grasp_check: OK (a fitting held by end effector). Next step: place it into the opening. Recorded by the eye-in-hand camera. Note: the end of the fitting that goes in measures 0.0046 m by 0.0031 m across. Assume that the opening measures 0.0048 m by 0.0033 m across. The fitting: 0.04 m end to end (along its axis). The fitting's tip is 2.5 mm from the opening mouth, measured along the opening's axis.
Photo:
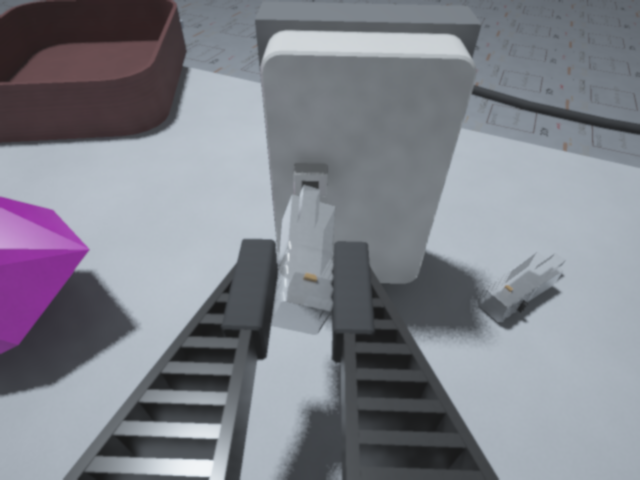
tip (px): (310, 191)
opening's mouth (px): (310, 185)
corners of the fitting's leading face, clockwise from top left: (303, 184), (320, 189), (316, 197), (300, 193)
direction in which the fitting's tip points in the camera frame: [0.03, -0.71, 0.70]
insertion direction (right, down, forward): [0.03, -0.71, 0.70]
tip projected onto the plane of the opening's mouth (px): (310, 185)
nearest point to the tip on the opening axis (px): (309, 191)
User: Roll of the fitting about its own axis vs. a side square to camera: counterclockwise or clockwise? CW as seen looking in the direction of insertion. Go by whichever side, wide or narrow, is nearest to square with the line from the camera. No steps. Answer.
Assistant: clockwise
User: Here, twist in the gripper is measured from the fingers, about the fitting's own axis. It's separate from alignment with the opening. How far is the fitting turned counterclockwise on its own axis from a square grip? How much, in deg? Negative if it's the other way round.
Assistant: -18
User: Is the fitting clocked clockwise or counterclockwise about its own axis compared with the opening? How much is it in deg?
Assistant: clockwise, 18 deg
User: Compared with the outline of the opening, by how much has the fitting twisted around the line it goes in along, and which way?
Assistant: Clockwise, 18°.
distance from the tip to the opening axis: 0.1 mm
